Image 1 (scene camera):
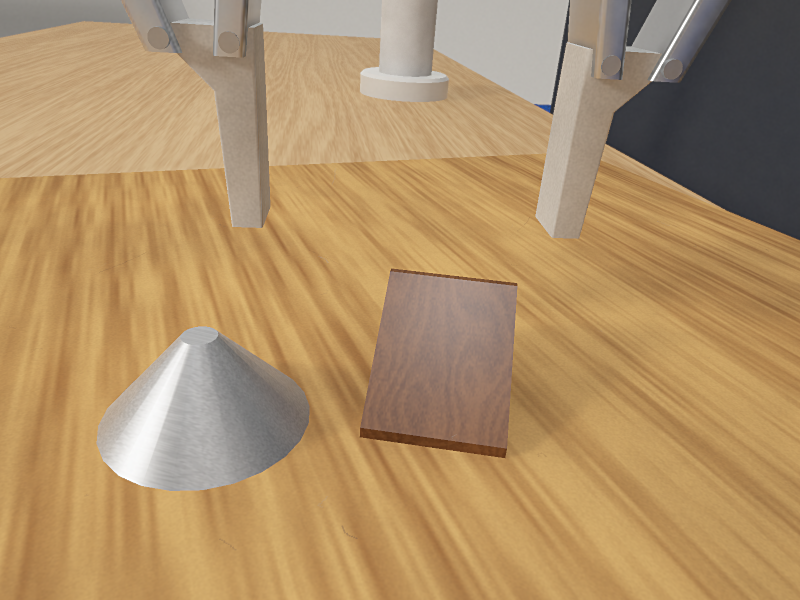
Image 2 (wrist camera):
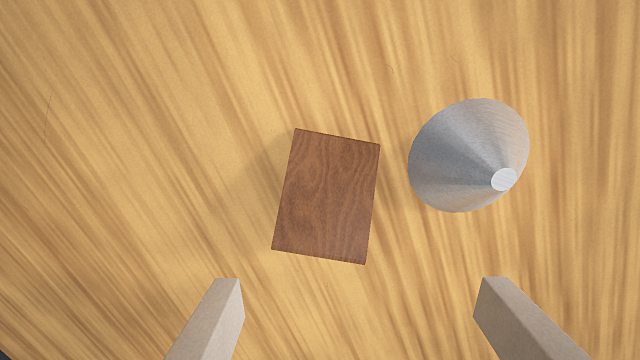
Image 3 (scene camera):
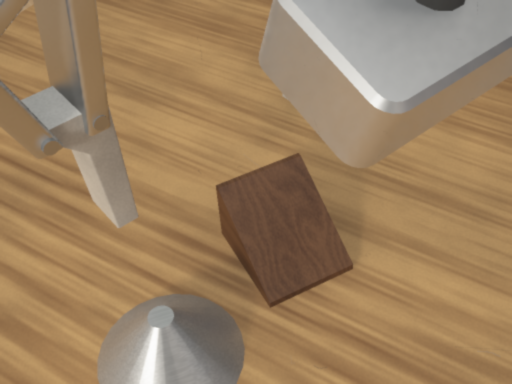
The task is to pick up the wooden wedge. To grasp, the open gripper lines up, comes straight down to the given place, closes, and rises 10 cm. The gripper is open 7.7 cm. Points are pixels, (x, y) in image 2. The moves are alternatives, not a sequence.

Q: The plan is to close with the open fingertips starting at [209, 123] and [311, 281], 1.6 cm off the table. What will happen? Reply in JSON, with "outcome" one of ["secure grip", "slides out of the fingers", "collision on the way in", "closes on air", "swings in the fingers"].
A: {"outcome": "slides out of the fingers"}

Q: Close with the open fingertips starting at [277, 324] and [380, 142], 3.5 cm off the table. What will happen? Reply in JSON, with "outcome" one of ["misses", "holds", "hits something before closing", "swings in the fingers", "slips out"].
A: {"outcome": "misses"}
